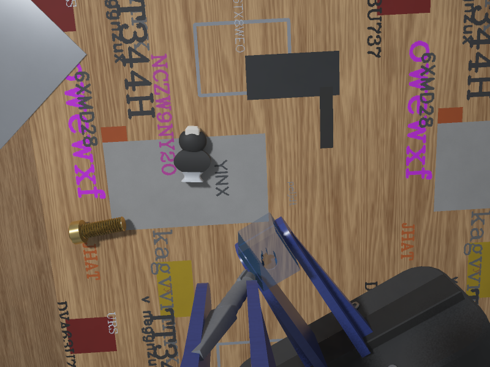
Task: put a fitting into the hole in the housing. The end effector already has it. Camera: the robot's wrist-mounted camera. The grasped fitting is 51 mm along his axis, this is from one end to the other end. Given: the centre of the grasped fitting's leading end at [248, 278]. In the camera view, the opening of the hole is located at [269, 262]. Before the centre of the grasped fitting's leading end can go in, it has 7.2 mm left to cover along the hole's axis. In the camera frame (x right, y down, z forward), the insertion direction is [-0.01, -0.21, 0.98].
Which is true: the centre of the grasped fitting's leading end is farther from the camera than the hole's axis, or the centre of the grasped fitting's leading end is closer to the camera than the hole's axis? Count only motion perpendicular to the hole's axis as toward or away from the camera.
Farther
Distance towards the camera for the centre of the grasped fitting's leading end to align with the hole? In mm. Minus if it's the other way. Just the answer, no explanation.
1.7
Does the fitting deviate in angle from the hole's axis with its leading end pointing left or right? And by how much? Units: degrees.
16° right
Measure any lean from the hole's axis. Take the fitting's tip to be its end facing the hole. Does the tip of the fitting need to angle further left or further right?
Further left
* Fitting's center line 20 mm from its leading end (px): [232, 301]
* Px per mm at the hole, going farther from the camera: 2.5
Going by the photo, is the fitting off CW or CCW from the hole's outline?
It's off 9° CW.
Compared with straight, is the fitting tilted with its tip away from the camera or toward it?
It's tilted with its tip away from the camera.
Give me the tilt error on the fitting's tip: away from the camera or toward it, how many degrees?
Away from the camera, 6°
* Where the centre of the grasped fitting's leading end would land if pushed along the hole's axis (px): [248, 269]
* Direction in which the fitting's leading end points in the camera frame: [0.28, -0.14, 0.95]
